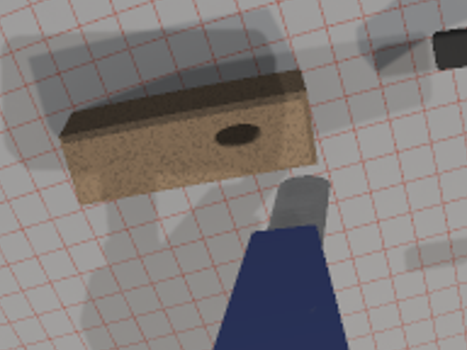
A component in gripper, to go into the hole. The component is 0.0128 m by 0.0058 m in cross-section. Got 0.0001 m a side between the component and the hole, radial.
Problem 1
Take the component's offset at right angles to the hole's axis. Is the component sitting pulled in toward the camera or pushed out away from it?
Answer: Pushed out away from the camera, 2.3 mm.

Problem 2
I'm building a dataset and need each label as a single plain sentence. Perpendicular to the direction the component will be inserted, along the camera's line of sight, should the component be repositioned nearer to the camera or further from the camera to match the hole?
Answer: It should be repositioned nearer to the camera.

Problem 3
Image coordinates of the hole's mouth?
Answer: x=238, y=135

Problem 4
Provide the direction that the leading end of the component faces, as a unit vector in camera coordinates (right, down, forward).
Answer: [0.15, -0.52, 0.84]

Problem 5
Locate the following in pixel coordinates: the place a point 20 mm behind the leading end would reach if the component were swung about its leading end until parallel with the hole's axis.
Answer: x=312, y=225

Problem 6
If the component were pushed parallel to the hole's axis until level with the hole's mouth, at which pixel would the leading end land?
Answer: x=294, y=136

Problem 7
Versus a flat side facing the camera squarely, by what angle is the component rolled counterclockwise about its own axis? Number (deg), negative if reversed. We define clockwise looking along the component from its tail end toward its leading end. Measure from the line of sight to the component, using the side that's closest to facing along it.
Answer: 18

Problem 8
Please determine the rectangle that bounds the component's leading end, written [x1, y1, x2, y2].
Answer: [282, 177, 326, 193]

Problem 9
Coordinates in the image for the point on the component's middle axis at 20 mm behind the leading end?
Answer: x=296, y=224

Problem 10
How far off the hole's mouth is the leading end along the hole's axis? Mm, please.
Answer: 31.0 mm

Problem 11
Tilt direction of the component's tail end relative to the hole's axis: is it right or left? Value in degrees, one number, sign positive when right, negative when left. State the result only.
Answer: -10

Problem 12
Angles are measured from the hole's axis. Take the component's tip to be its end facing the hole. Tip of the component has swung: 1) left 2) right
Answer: 2

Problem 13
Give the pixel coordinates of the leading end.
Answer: x=304, y=185

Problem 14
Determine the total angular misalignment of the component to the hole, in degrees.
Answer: 10 degrees
